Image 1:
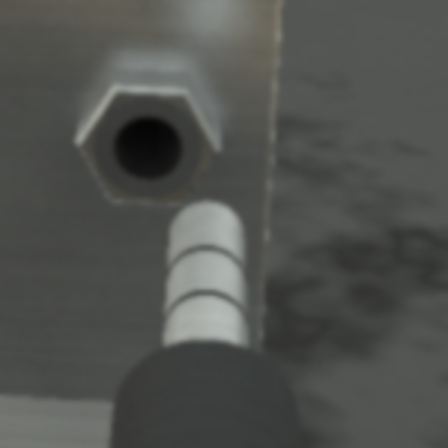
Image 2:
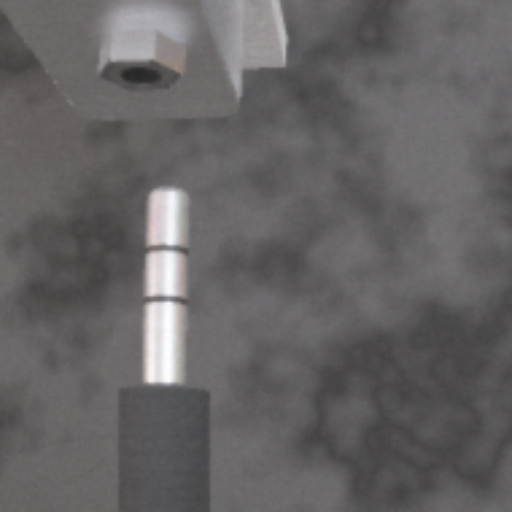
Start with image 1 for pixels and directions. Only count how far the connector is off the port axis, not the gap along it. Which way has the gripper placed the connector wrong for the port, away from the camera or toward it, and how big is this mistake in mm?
Toward the camera, 1.1 mm.
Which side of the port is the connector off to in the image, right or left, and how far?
Right, 5.8 mm
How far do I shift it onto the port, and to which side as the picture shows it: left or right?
5.8 mm to the left
